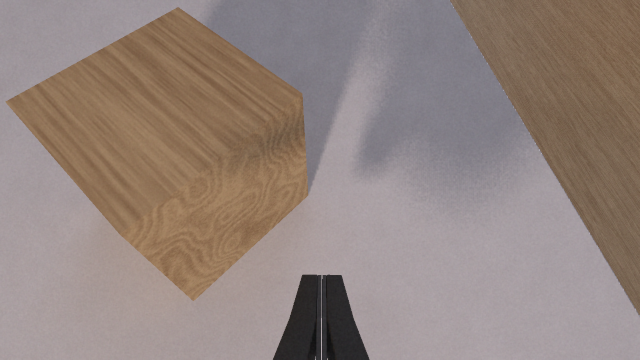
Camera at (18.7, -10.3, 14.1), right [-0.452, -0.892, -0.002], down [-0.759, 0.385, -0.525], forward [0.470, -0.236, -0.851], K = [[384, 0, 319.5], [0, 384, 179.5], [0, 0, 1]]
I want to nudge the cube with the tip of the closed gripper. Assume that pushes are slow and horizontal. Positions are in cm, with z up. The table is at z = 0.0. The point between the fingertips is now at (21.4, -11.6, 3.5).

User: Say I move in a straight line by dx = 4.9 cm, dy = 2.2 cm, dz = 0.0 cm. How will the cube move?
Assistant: It slides, and turns clockwise by about 10° (seen from above).

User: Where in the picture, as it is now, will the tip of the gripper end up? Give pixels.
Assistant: (191, 187)

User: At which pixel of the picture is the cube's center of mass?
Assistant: (186, 157)

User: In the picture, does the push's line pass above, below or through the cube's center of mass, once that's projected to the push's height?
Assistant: Below it

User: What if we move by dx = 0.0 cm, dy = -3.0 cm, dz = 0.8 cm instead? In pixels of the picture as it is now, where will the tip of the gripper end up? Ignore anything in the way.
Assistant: (416, 234)

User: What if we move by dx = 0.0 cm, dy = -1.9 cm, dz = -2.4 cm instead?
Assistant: (371, 285)

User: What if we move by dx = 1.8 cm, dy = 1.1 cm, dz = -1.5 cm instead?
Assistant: (267, 269)

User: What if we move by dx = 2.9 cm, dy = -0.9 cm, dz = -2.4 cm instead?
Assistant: (307, 229)

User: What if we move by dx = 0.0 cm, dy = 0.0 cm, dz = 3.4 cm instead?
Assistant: (322, 244)

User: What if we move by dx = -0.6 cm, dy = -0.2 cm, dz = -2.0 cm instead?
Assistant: (336, 322)

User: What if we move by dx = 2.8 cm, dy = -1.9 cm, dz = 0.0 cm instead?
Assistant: (334, 186)
